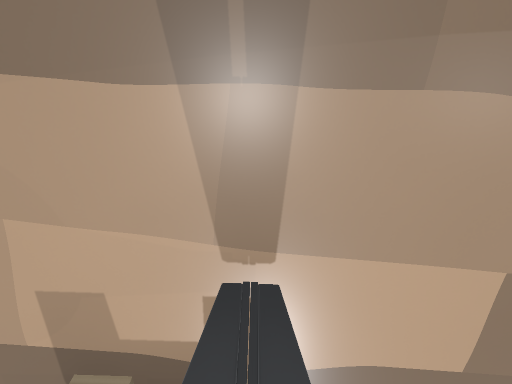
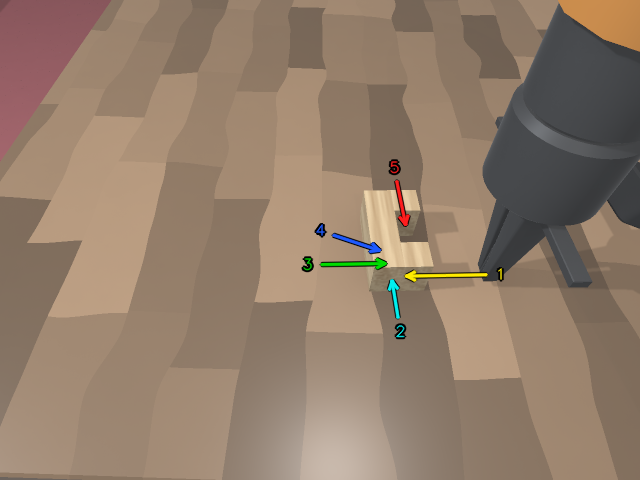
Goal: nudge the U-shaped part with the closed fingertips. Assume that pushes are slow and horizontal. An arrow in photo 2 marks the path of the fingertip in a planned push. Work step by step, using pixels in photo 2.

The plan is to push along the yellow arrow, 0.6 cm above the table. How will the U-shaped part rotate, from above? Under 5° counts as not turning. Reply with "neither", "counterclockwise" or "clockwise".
Center of mass: (389, 239)
Path: (486, 274) to (406, 276)
Looking along the push, its line passes 2.8 cm left of the center of mass.
Pushing on the left turns it clockwise.
Answer: clockwise
